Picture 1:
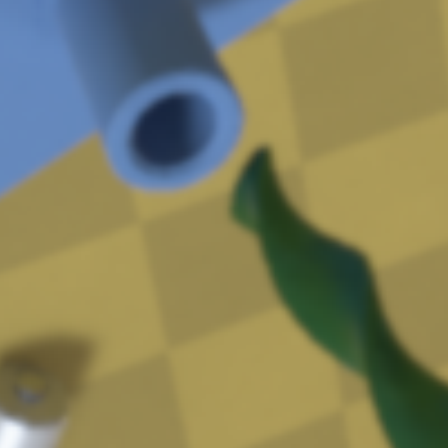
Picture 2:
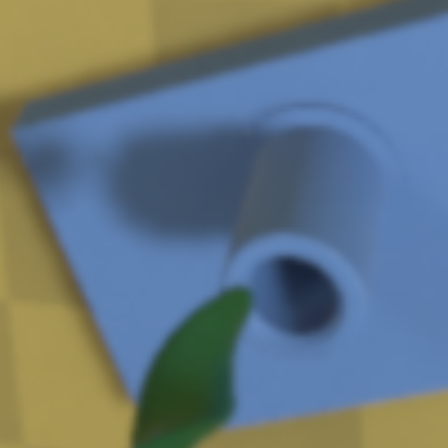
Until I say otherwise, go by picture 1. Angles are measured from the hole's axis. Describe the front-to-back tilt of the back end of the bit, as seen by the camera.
Leaning toward the camera
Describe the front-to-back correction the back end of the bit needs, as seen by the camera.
Leaning away from the camera
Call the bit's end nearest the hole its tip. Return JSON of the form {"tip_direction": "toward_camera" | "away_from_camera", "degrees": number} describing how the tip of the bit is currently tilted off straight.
{"tip_direction": "away_from_camera", "degrees": 2}
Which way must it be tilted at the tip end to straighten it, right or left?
right
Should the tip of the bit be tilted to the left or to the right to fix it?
The tip should be tilted to the right.
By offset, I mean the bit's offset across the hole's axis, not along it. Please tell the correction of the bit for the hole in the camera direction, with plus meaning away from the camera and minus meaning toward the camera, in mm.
-3 mm
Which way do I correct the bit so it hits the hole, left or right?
left
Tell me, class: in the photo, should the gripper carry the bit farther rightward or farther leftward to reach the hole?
It should carry it farther leftward.
